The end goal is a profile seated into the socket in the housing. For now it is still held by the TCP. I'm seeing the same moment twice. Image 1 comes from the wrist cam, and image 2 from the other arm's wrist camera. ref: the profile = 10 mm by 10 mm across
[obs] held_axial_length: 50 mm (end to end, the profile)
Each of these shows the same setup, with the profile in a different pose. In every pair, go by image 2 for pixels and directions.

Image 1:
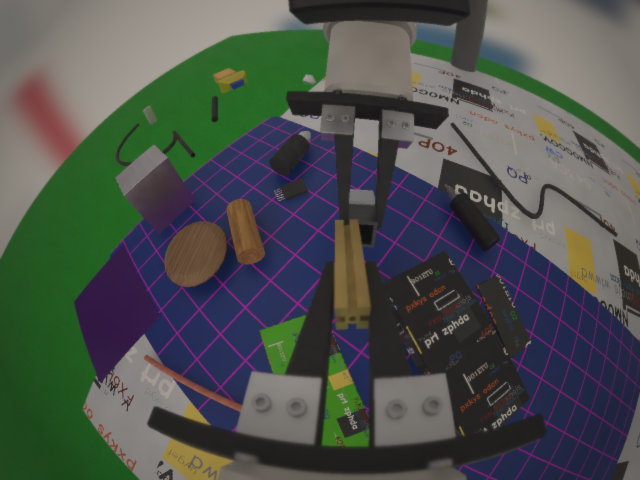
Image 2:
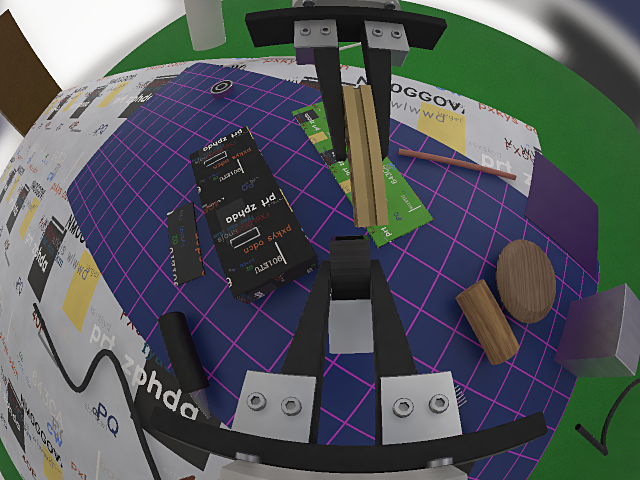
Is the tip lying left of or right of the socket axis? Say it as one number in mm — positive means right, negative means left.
7.6
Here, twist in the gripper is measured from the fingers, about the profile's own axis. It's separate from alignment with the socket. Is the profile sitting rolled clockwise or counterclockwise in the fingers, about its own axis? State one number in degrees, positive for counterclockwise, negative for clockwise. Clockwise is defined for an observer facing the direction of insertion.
-0.1
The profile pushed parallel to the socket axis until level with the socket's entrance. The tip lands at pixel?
(371, 238)

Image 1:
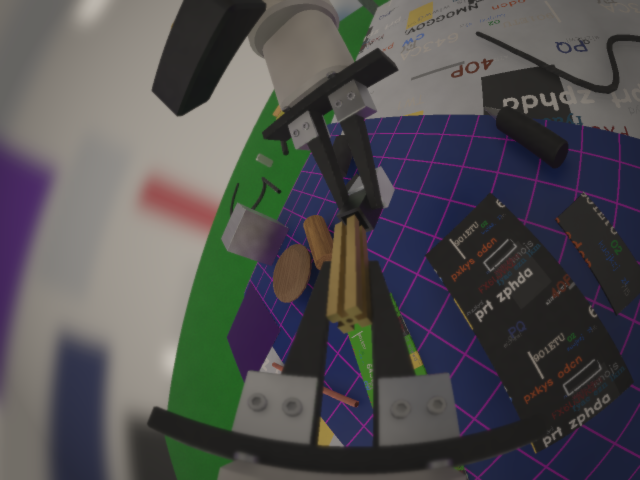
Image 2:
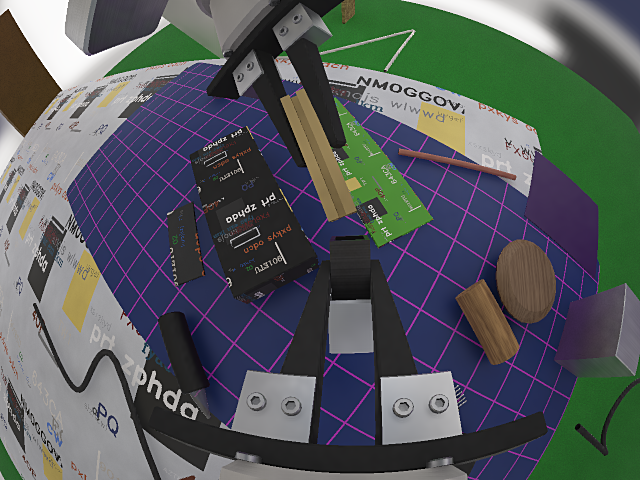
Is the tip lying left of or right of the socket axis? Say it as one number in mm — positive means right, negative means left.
-1.8
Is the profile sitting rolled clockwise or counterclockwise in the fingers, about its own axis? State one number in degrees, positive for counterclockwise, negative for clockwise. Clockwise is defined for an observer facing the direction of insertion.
30.3
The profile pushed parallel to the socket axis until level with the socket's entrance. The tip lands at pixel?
(344, 238)

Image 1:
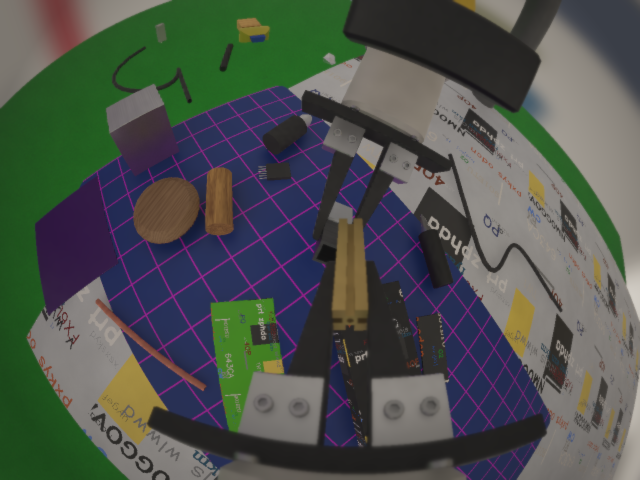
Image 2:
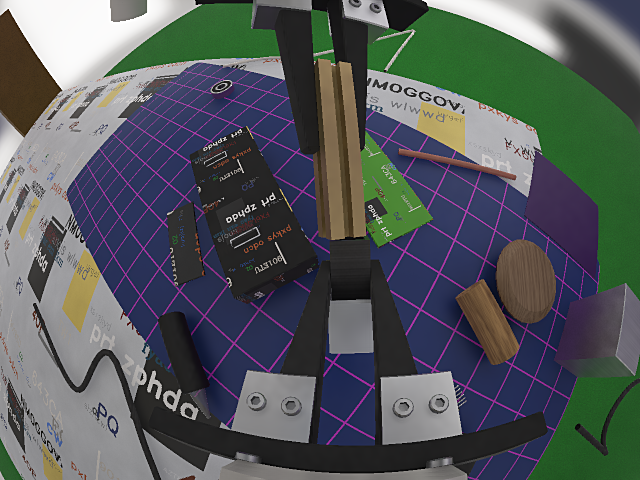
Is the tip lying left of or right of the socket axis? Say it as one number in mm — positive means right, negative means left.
-2.5
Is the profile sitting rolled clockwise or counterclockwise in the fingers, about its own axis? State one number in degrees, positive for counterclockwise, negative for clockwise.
-0.5
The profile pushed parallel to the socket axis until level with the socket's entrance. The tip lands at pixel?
(342, 248)

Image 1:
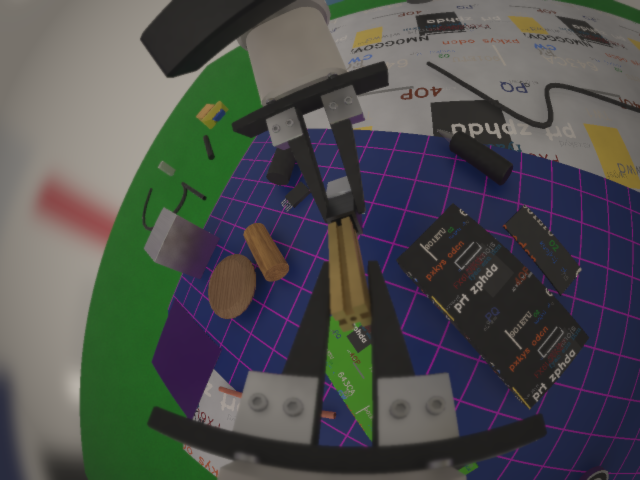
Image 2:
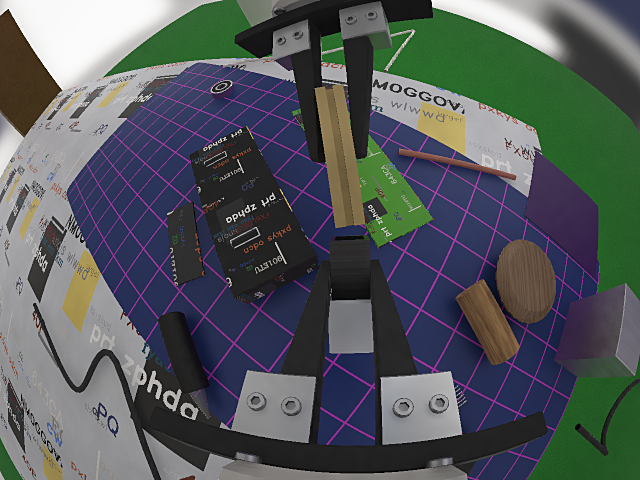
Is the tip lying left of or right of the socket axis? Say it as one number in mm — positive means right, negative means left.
0.4
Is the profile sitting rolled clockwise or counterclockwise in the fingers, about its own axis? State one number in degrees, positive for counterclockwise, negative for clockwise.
19.2
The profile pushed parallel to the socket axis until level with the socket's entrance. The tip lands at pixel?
(350, 238)

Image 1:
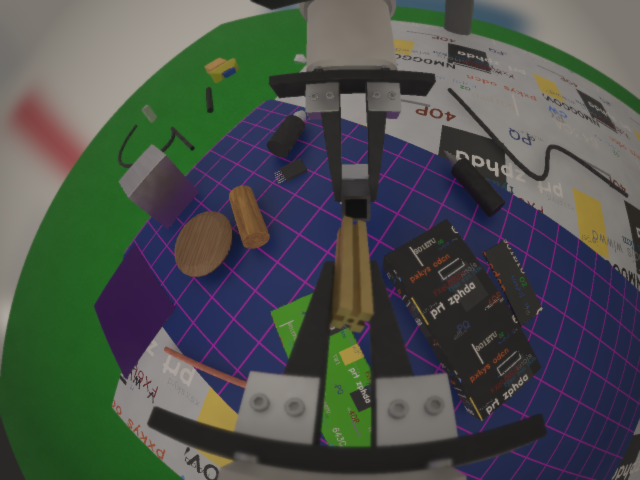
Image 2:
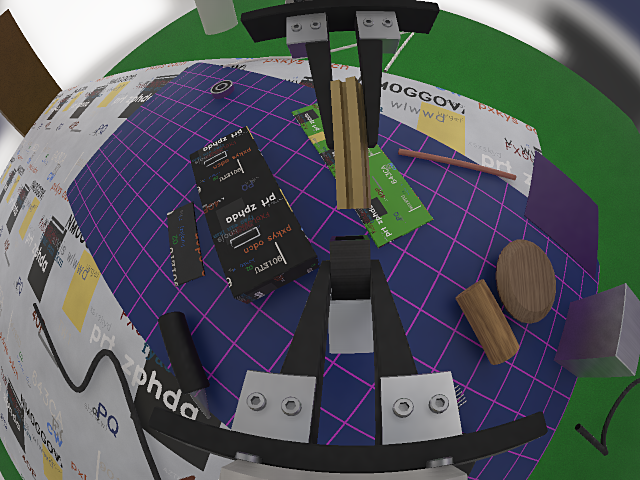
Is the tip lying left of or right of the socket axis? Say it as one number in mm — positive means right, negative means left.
2.3
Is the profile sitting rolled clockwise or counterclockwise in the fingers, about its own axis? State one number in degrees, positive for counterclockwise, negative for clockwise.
-20.6
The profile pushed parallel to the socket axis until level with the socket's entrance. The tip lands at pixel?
(355, 236)
